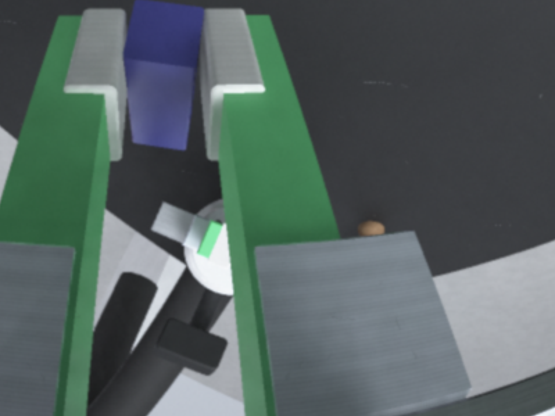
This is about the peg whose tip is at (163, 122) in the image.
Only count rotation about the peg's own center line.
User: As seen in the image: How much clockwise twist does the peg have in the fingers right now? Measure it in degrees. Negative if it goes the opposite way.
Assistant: +9

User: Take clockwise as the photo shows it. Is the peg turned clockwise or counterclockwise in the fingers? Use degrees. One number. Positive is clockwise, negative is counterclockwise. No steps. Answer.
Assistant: +9
